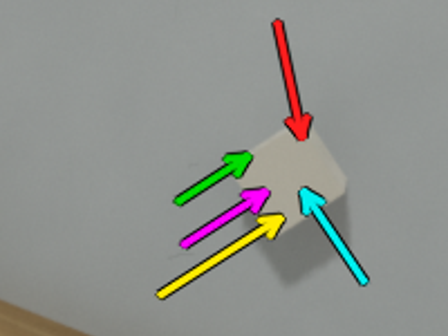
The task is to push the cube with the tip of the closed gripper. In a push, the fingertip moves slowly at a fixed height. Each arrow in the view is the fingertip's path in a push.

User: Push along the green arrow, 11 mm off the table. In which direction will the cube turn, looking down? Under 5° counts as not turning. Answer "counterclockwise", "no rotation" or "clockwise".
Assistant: clockwise
